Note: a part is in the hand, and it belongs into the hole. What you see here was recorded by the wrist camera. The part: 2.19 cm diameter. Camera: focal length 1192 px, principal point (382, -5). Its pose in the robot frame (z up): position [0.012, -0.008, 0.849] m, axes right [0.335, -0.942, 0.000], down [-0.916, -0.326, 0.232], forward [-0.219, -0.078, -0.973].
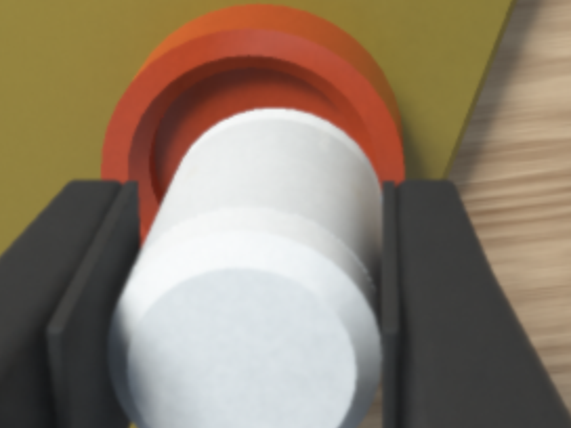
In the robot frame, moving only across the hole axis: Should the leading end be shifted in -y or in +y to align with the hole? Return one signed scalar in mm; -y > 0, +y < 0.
-3
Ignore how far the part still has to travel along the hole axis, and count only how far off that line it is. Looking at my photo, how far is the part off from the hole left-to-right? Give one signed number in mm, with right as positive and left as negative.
+3 mm
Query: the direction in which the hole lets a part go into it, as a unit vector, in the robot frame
[0.00, 0.00, -1.00]
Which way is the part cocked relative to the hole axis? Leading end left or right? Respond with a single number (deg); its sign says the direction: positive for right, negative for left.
0
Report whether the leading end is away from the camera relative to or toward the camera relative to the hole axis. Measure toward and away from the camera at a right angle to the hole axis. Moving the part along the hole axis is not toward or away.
Toward
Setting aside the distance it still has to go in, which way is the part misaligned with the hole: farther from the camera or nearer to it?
Nearer
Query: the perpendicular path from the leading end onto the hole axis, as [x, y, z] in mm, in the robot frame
[-1.7, 3.2, 0.0]
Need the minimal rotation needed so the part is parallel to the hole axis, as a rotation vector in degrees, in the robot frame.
[0, 0, 0]
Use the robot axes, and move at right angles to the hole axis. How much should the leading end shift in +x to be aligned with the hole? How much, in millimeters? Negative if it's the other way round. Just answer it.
-2
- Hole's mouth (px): (252, 175)
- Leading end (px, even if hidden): (278, 201)
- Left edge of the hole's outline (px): (147, 150)
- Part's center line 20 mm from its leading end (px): (258, 292)
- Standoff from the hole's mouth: 9 mm
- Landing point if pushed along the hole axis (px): (285, 170)
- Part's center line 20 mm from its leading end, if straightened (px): (259, 291)
